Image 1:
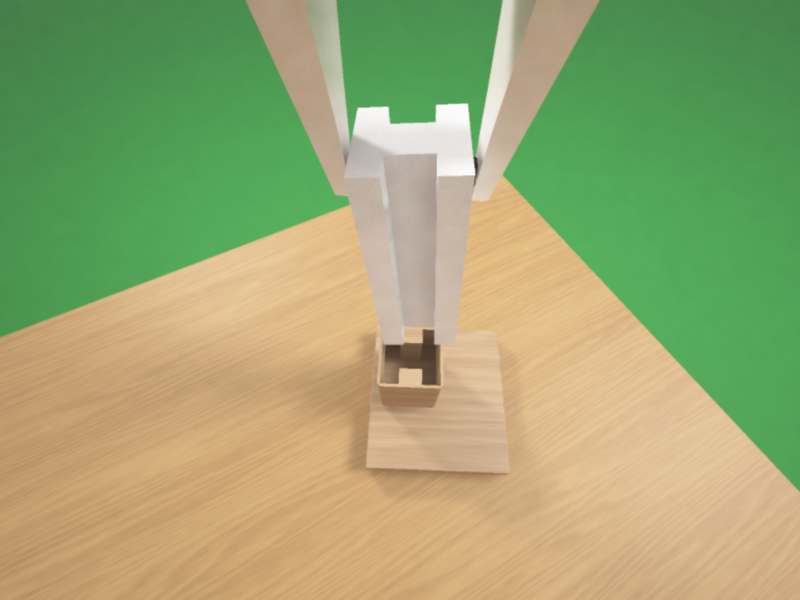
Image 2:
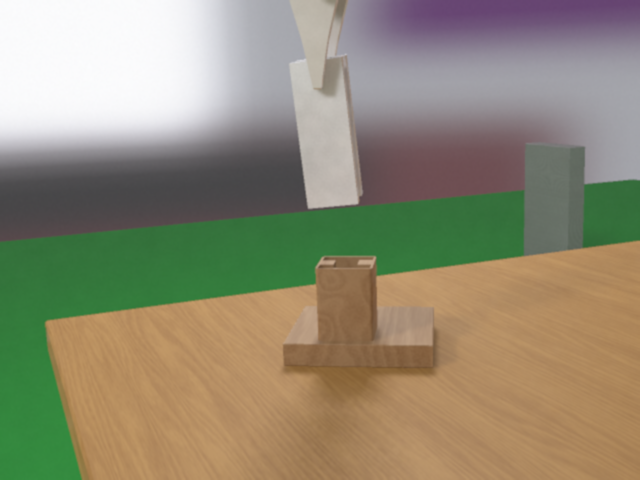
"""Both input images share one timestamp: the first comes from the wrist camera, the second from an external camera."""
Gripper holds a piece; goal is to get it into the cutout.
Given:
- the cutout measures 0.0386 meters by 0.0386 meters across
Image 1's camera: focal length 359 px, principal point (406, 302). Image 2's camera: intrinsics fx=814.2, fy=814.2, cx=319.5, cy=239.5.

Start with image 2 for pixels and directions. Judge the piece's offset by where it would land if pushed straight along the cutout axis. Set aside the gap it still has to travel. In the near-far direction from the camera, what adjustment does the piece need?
Move it nearer the camera.
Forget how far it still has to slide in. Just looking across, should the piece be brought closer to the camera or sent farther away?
closer
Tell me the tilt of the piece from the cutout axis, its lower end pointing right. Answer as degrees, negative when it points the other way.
5
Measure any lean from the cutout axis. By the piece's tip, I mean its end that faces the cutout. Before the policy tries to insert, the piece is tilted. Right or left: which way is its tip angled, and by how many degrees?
Right, 5 degrees
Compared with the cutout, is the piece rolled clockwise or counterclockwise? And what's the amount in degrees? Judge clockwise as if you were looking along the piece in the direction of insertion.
0°
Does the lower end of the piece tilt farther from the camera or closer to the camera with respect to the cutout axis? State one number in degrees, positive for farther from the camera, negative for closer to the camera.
4
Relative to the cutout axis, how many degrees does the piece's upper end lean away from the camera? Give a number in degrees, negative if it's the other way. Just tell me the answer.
-4
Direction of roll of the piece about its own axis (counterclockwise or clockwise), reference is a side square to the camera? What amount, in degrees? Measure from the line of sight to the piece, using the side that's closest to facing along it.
Clockwise, 8°
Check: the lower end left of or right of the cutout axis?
Left
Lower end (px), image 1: (419, 314)
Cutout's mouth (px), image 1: (411, 355)
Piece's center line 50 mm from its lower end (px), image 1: (416, 254)
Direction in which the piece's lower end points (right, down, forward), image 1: [0.06, 0.55, 0.83]
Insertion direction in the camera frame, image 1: [-0.01, 0.48, 0.88]
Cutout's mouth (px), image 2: (346, 262)
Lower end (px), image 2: (336, 200)
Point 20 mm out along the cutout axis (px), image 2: (345, 236)
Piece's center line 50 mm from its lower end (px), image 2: (327, 134)
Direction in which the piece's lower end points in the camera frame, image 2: [0.12, 0.96, 0.25]
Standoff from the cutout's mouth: 0.0465 m
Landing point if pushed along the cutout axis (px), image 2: (337, 261)
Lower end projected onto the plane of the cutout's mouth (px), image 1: (416, 345)
